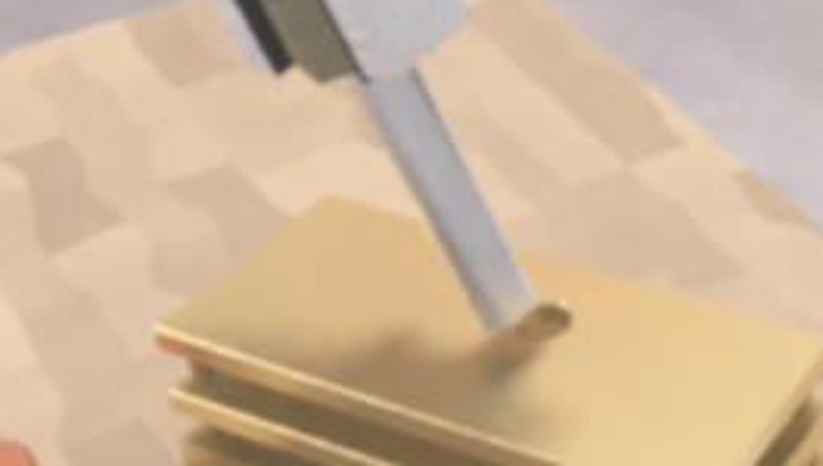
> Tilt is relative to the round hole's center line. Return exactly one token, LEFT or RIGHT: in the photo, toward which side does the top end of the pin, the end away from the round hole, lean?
LEFT

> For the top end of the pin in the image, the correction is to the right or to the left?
right

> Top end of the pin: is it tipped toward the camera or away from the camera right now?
away

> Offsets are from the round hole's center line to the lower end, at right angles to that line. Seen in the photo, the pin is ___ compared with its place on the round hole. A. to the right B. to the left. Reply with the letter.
B

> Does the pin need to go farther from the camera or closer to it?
Farther from the camera, by 6 mm.
